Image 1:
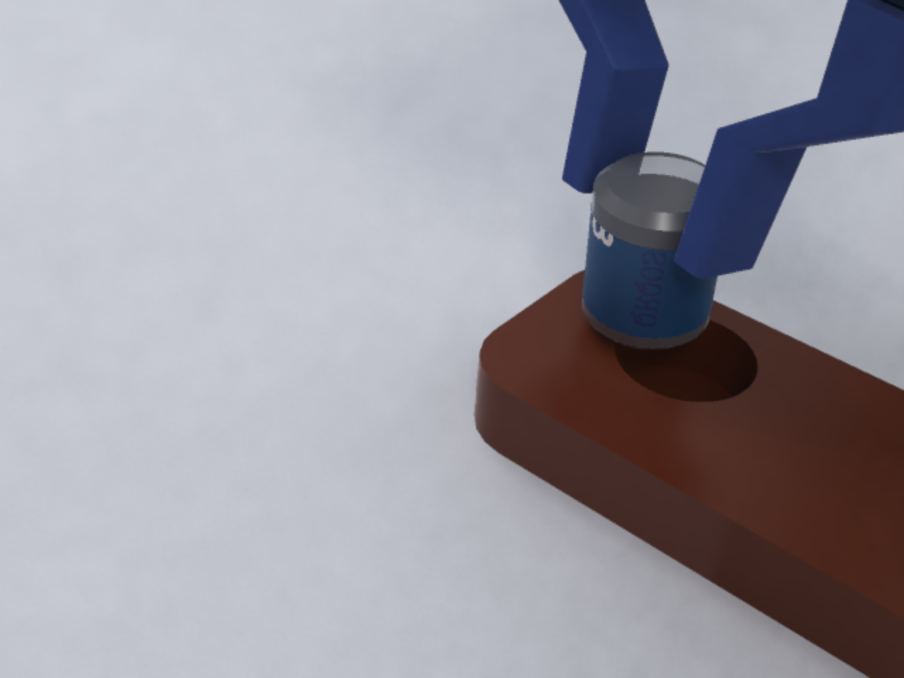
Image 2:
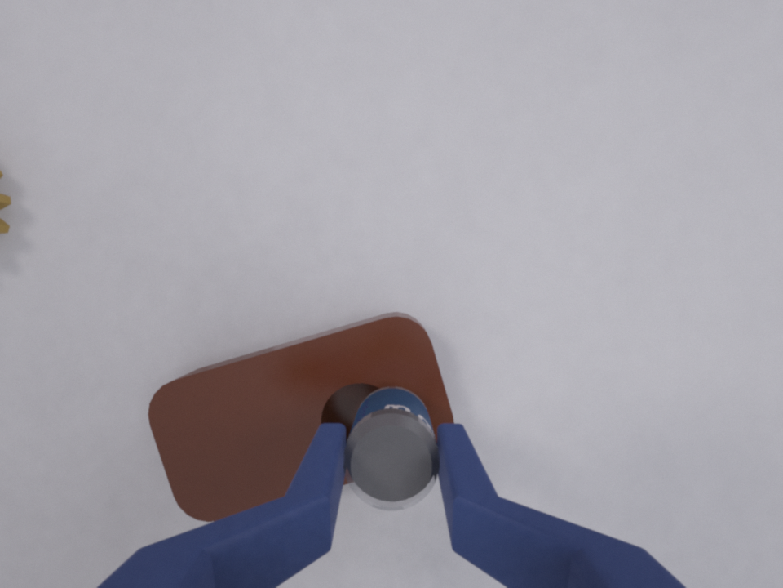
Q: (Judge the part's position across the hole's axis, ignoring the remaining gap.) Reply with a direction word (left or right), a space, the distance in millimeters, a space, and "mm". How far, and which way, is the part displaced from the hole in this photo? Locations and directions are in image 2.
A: right 10.0 mm

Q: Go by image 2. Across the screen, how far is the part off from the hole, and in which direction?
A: 10.0 mm to the right

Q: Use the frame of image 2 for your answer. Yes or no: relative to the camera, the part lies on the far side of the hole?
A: No

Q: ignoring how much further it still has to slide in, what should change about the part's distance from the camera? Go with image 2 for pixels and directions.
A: make it farther

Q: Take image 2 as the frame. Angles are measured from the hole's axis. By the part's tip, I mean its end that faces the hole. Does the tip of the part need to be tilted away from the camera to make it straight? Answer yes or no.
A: no
